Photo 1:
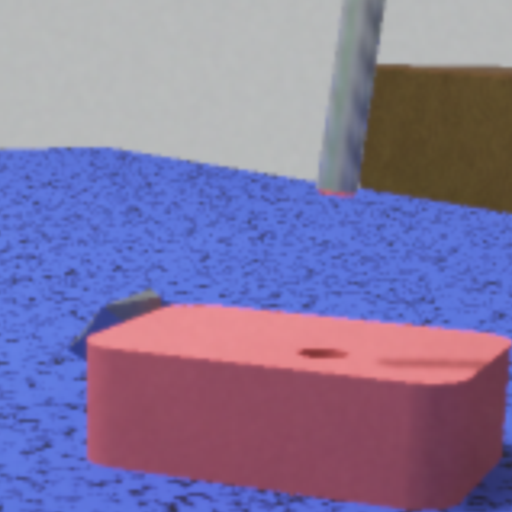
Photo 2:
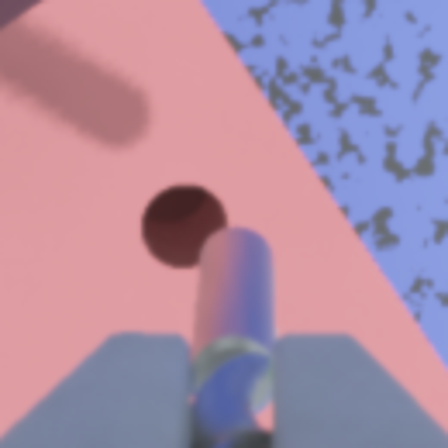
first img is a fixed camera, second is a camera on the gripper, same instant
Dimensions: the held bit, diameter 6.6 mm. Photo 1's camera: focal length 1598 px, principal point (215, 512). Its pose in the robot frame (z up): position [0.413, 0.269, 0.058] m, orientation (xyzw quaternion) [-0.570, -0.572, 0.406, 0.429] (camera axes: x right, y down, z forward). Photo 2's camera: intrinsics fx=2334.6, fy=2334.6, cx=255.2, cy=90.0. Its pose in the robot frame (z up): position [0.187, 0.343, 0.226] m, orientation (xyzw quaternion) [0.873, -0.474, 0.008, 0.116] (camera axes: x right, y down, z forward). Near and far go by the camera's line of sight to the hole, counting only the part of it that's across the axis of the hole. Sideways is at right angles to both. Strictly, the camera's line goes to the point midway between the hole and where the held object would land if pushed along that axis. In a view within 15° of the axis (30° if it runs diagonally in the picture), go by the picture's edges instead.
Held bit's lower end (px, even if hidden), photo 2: (237, 261)
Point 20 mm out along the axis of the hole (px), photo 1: (329, 234)
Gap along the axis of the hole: 26.9 mm
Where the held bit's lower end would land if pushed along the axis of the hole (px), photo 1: (327, 359)
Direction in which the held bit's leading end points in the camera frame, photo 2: [0.00, -0.19, 0.98]

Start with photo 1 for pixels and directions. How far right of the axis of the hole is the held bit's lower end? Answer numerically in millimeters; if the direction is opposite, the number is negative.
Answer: 0.7
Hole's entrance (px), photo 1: (323, 353)

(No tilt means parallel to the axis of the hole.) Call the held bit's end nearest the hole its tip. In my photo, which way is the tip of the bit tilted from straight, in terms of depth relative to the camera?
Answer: Toward the camera

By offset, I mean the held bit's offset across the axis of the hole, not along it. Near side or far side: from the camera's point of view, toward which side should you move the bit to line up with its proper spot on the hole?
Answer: Far side

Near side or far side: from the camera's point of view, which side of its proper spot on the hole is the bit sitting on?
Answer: Near side
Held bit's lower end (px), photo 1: (335, 195)
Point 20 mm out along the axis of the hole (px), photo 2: (205, 281)
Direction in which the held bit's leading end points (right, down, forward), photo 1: [-0.13, 0.96, 0.23]

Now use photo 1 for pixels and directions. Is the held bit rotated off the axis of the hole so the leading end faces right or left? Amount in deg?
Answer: 6 degrees left

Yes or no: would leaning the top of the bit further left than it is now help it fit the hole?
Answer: yes
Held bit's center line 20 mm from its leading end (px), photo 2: (234, 328)
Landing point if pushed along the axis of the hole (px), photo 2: (205, 188)
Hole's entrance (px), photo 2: (184, 226)
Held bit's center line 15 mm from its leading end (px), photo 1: (349, 100)
